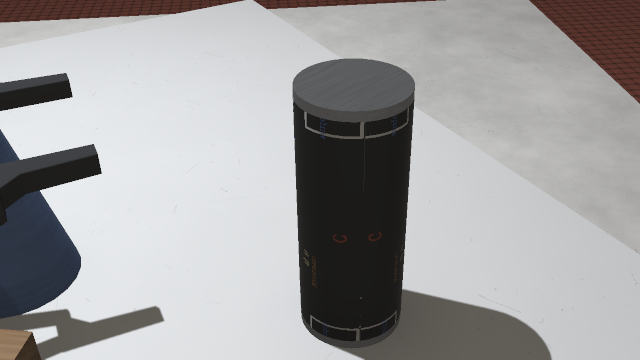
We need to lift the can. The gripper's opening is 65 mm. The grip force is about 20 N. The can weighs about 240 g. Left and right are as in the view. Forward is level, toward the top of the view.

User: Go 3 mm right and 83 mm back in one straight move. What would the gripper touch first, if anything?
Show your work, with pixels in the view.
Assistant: Path of the gripper's tip: (82, 118) to (20, 237)
Height above the table: 124 mm to 124 mm
Nothing is in the way.
Answer: Nothing
